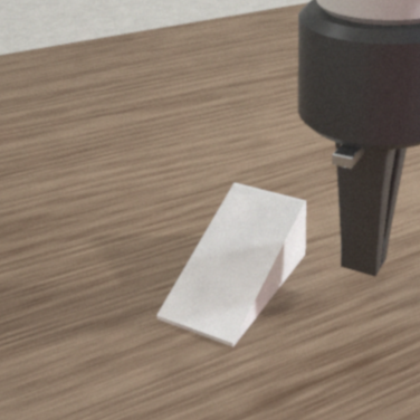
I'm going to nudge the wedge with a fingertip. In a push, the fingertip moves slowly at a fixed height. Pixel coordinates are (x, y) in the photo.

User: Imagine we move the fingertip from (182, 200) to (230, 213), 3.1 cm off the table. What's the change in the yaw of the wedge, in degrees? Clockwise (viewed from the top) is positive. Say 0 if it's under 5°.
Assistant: 9
